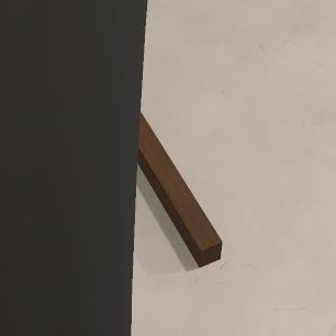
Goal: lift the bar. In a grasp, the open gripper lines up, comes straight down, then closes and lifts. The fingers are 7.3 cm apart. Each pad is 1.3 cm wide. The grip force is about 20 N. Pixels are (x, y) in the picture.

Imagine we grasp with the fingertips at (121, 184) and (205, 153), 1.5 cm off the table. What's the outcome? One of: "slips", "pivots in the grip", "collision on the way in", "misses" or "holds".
holds
